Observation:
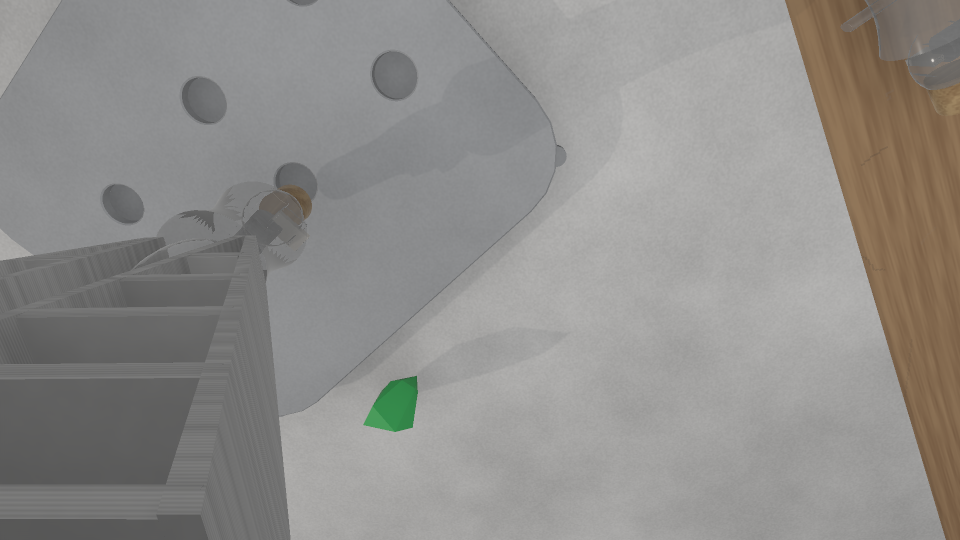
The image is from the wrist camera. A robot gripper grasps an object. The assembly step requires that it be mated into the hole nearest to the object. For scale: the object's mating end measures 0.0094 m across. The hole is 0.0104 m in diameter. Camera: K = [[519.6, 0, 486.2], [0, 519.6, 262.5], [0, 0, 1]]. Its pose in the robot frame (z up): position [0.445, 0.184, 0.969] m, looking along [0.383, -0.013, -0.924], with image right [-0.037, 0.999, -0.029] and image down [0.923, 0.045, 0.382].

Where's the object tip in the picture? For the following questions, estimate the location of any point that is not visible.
(293, 203)

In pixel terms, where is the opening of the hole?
(295, 184)

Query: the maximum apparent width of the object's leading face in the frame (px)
39

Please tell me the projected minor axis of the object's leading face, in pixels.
33

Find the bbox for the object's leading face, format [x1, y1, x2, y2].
[274, 185, 311, 220]

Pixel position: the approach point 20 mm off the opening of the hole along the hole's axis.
(261, 207)

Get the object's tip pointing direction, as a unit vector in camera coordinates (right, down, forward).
[0.03, -0.38, 0.92]

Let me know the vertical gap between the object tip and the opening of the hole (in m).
0.0048

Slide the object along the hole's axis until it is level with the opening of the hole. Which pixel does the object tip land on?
(300, 197)

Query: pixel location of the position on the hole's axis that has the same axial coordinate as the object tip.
(288, 189)

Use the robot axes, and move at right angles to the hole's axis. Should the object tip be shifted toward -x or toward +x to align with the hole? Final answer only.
-x

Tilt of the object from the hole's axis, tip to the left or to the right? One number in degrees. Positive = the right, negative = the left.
0

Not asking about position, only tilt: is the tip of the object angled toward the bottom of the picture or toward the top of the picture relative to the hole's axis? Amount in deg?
0 degrees

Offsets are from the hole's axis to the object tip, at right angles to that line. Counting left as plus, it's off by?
-0.7 mm

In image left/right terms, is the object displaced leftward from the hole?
No

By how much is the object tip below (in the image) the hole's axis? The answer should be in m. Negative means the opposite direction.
+0.0035

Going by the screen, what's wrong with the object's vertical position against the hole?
It's low

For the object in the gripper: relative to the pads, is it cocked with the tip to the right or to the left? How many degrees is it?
0 degrees

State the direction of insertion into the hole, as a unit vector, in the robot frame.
[0.00, 0.00, -1.00]

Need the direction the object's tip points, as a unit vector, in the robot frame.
[0.00, 0.00, -1.00]
